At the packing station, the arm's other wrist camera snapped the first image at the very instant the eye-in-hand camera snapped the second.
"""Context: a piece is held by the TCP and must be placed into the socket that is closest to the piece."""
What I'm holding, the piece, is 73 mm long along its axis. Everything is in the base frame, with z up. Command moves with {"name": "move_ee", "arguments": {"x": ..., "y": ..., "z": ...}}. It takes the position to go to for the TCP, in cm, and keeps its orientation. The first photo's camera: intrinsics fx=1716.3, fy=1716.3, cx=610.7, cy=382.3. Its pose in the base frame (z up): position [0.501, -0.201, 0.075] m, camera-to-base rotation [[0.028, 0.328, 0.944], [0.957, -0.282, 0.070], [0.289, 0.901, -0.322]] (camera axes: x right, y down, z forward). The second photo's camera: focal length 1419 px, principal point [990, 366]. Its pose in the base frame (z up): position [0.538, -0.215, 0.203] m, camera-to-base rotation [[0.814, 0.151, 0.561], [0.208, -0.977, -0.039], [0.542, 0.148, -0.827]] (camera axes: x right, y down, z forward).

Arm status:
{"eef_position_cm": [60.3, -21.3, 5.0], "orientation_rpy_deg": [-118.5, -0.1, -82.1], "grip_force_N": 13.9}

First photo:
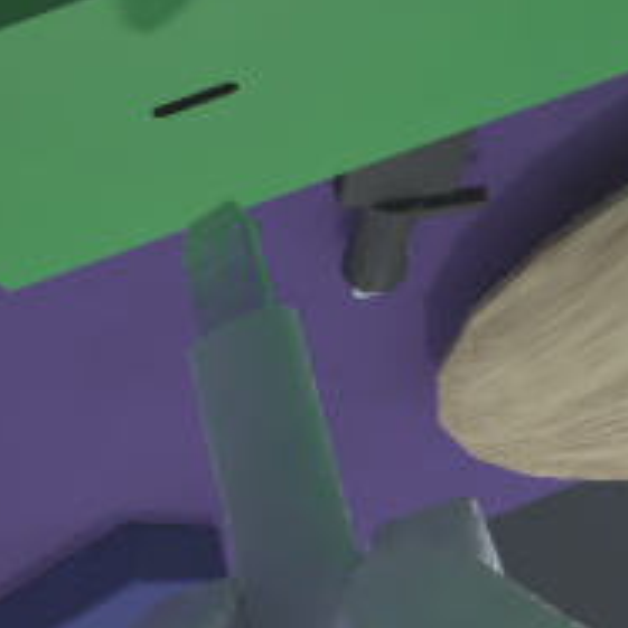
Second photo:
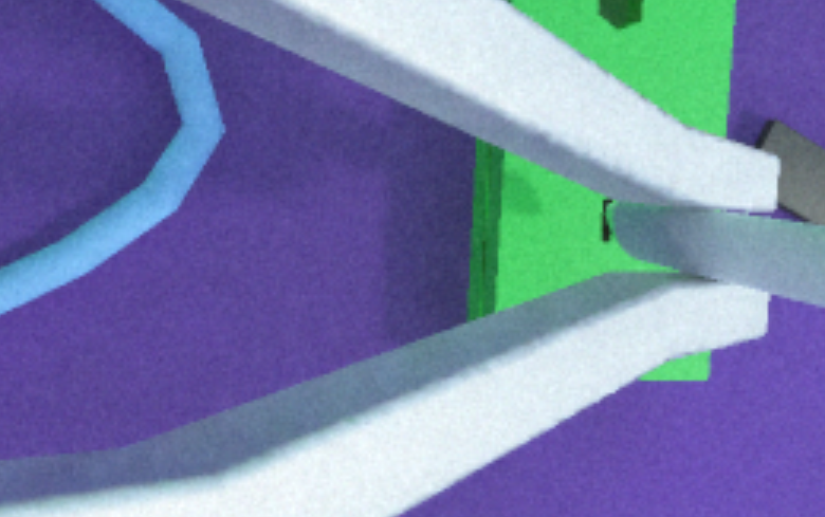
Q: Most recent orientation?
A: [-118.5, -0.1, -82.1]

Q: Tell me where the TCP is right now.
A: [60.3, -21.3, 5.0]

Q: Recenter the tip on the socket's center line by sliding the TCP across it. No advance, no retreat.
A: {"name": "move_ee", "arguments": {"x": 60.5, "y": -21.3, "z": 5.0}}
